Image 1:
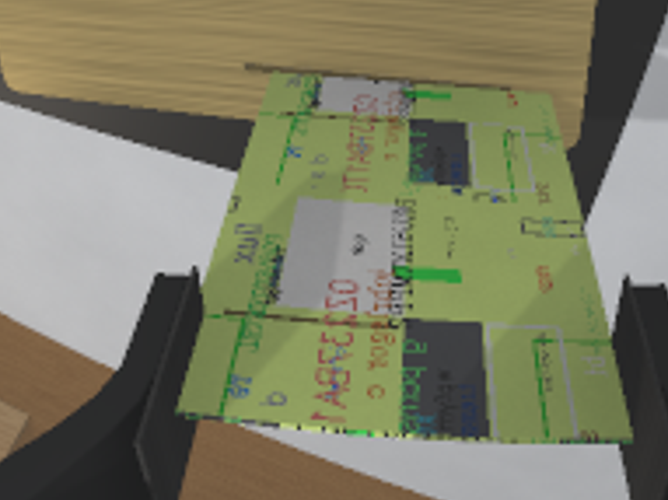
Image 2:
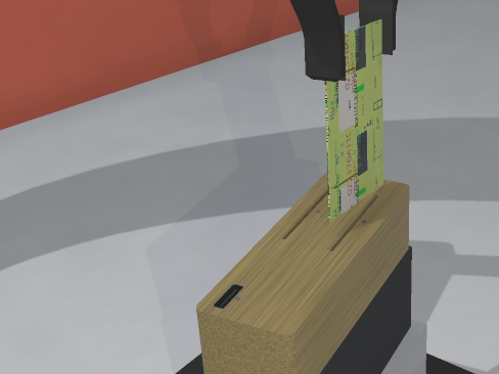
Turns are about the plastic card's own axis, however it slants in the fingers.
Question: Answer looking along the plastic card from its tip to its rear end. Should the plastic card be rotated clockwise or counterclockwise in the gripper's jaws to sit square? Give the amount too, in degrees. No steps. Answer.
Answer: 3.7° clockwise

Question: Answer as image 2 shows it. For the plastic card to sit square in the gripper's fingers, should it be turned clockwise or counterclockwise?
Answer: Counterclockwise
